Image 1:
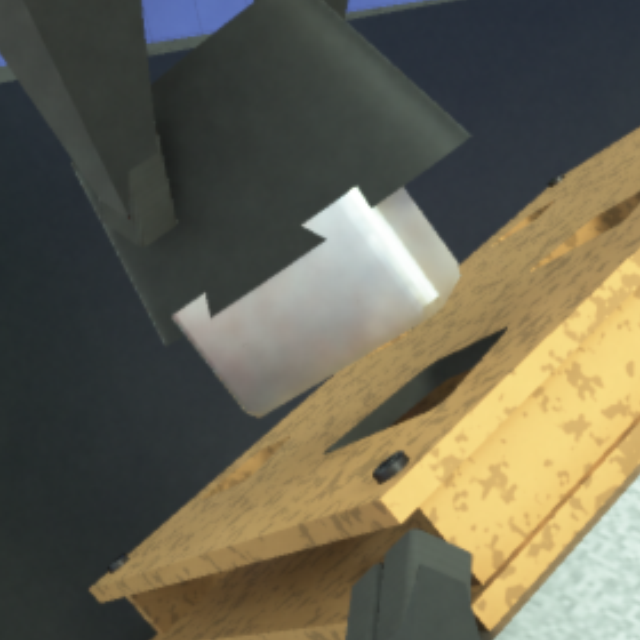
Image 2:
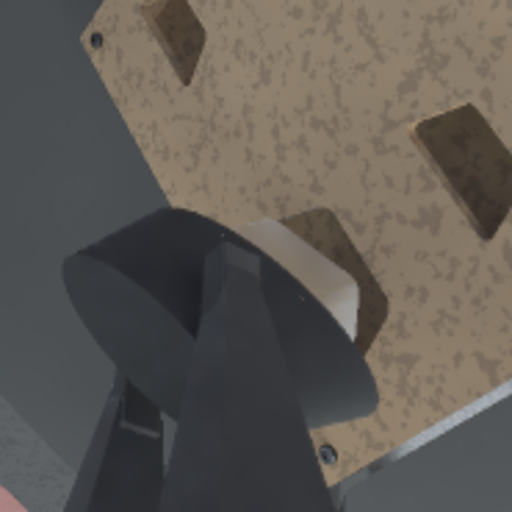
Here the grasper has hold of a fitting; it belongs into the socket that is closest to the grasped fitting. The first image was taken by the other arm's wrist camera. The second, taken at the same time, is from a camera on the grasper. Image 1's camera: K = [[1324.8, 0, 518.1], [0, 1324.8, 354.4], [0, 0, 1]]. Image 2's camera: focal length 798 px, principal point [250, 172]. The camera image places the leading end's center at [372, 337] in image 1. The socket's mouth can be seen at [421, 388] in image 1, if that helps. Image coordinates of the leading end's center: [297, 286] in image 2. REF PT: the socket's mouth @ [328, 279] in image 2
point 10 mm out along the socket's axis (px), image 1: [373, 328]
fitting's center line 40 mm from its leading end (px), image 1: [178, 78]
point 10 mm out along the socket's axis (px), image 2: [298, 289]
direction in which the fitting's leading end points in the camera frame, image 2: [0.63, -0.11, 0.77]
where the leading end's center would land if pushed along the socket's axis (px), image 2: [325, 278]
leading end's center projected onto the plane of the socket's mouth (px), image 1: [416, 392]
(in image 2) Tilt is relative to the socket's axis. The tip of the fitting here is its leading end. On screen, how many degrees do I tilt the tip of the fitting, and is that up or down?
2.4°, down
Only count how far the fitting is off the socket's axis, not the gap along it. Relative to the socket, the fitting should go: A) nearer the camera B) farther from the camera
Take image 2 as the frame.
A
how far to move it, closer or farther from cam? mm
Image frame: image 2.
closer, 1 mm
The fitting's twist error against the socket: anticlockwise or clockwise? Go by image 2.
The twist error is anticlockwise.
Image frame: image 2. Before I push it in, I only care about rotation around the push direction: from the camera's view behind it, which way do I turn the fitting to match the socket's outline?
Clockwise
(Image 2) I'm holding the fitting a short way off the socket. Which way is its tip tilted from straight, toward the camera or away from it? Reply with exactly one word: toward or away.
away
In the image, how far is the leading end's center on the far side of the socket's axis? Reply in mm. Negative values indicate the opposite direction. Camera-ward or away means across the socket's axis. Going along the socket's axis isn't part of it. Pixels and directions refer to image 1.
0
